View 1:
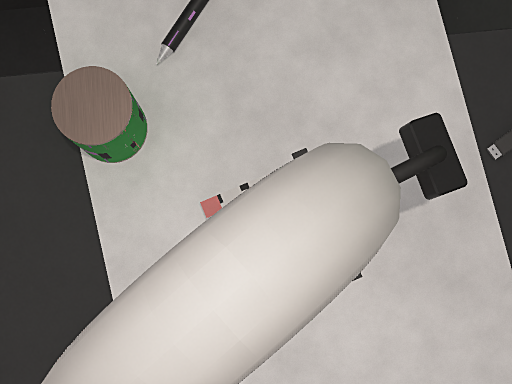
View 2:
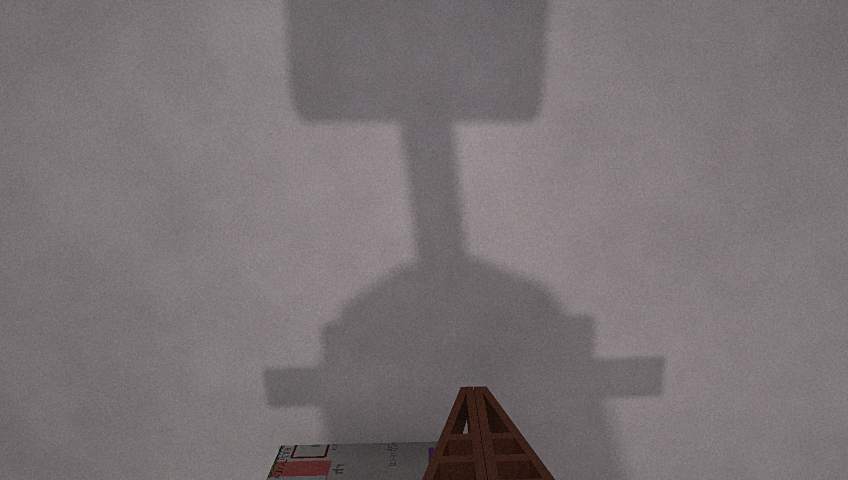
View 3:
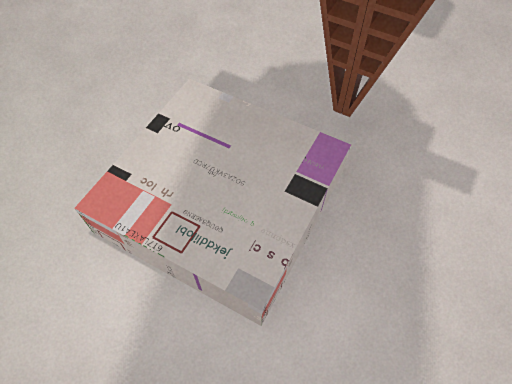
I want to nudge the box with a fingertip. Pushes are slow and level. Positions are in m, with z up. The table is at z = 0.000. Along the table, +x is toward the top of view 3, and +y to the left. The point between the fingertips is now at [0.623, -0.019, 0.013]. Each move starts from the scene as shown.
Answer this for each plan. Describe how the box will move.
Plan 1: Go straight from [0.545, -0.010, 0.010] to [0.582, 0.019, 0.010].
It slides, and turns counterclockwise by about 10° (seen from above).
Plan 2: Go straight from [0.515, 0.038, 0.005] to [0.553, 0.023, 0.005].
It slides, and turns counterclockwise by about 10° (seen from above).
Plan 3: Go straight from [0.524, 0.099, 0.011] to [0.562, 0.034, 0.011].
It slides, and turns counterclockwise by about 10° (seen from above).
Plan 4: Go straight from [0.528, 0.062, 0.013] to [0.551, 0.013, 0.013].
It slides, and turns counterclockwise by about 30° (seen from above).
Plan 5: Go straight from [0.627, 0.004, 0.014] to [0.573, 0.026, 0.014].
It slides, and turns clockwise by about 15° (seen from above).
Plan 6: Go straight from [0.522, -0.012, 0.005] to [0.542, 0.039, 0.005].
It slides, and turns clockwise by about 25° (seen from above).
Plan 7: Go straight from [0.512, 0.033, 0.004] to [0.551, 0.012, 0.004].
It slides, and turns counterclockwise by about 20° (seen from above).
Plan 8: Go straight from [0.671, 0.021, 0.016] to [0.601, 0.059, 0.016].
It slides, and turns counterclockwise by about 25° (seen from above).
